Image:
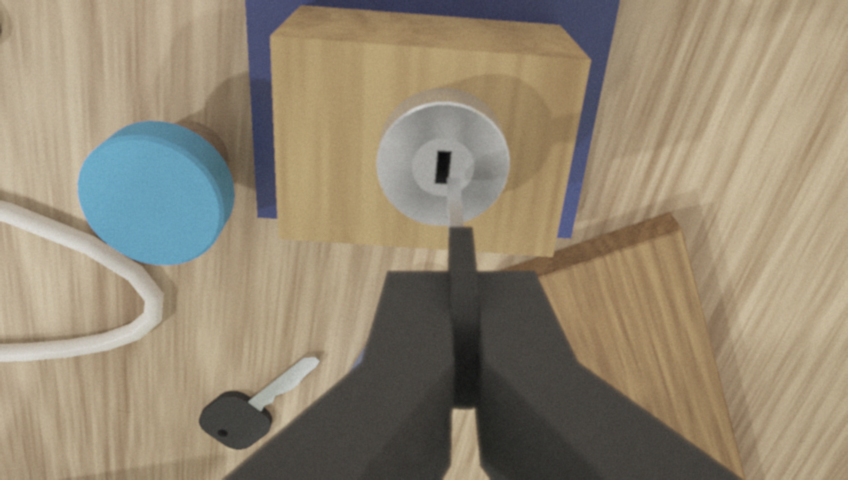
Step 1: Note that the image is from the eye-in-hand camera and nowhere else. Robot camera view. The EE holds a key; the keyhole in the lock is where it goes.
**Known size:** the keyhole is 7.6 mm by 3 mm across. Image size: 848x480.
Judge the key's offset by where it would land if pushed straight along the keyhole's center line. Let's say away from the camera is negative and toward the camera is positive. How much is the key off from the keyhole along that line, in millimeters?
-3.0 mm
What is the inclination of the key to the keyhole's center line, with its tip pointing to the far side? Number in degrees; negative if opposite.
0
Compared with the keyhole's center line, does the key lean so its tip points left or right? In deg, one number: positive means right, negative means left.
1
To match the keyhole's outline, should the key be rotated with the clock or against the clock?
with
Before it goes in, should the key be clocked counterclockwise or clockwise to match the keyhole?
clockwise
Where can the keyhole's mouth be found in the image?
(443, 167)
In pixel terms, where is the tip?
(453, 187)
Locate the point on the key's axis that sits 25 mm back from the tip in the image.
(456, 247)
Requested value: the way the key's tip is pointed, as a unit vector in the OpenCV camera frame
[0.02, -0.49, 0.87]
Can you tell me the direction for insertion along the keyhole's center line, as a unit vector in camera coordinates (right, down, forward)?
[0.01, -0.48, 0.88]
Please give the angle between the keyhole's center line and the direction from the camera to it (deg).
23
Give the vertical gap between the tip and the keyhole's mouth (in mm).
3.6
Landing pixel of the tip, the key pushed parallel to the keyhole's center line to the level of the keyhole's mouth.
(452, 180)
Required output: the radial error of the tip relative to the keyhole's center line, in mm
3.5
